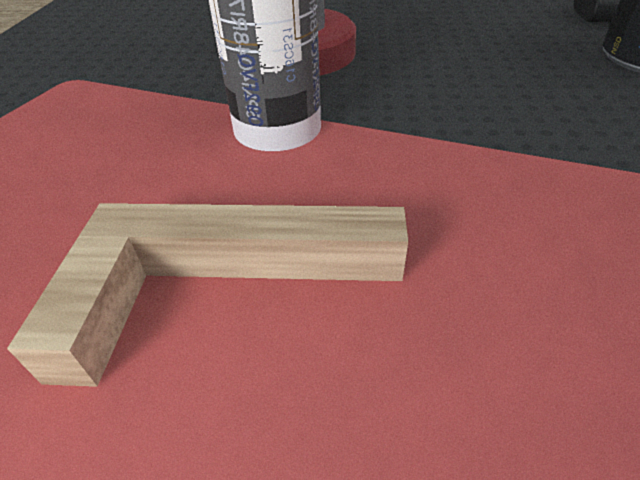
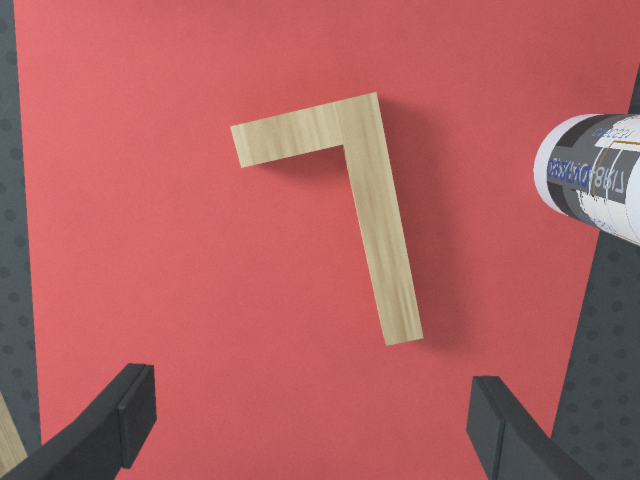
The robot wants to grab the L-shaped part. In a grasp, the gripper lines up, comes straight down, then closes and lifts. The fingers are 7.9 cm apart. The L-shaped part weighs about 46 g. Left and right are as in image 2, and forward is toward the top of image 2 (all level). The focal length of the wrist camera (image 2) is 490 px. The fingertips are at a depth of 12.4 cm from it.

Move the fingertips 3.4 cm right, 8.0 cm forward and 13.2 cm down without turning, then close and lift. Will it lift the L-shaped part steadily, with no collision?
No
